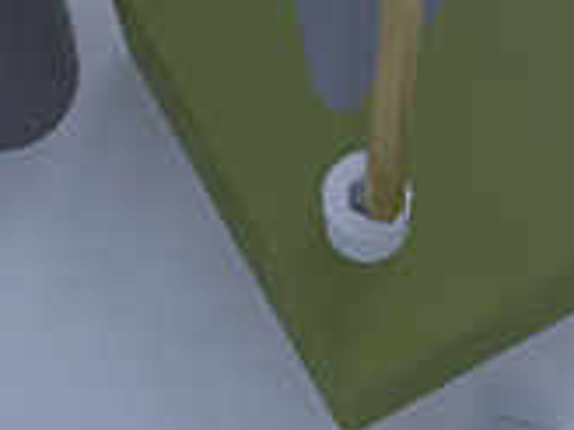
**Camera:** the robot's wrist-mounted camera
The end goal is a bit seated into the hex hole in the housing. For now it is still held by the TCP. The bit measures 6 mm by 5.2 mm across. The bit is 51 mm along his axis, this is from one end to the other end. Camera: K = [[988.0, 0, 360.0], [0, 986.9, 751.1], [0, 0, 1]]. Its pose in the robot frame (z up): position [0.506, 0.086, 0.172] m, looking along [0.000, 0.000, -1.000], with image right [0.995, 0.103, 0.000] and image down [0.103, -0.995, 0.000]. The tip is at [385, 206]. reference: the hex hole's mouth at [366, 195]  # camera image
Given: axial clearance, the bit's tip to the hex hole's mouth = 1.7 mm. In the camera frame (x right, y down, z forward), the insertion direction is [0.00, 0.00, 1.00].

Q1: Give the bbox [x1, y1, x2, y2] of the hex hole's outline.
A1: [347, 174, 385, 215]

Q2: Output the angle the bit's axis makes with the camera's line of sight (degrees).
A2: 29 deg

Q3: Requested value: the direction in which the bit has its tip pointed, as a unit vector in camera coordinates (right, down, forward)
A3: [0.00, 0.00, 1.00]

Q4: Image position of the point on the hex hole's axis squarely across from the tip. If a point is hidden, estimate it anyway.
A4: [366, 188]

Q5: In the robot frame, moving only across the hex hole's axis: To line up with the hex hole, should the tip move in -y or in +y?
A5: +y

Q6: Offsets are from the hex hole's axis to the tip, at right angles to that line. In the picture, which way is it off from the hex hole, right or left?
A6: right

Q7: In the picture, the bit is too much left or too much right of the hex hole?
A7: Too much right

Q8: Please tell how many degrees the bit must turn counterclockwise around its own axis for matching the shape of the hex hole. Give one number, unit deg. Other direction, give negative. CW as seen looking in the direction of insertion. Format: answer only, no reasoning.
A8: -20

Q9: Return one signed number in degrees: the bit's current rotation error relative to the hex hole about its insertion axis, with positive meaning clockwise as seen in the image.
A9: -20

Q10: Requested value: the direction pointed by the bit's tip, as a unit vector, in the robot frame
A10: [0.00, 0.00, -1.00]

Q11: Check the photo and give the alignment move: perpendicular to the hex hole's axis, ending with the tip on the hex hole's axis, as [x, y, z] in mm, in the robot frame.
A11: [-2.9, 2.3, 0.0]

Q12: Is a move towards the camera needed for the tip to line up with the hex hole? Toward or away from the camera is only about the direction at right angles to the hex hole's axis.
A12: no

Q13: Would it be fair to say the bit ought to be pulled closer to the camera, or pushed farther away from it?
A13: pushed

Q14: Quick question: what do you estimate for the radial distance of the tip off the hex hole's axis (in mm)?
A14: 3.7 mm
